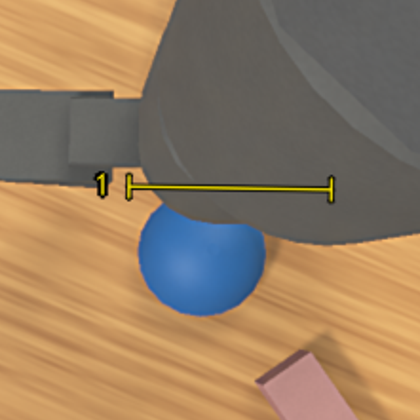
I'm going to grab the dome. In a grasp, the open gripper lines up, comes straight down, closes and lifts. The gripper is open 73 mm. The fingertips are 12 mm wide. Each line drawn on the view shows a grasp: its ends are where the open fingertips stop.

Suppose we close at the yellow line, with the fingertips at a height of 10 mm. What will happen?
A finger catches its edge, and pushes it aside.
